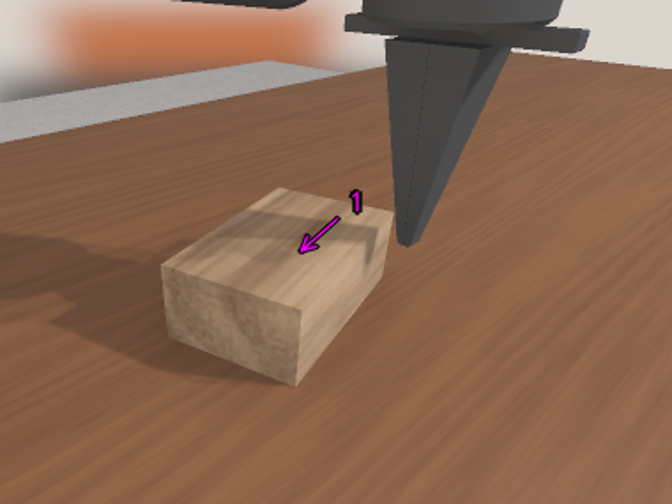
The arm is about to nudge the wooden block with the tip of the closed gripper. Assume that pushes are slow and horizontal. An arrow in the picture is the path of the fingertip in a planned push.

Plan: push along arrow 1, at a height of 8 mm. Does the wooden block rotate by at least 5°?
No
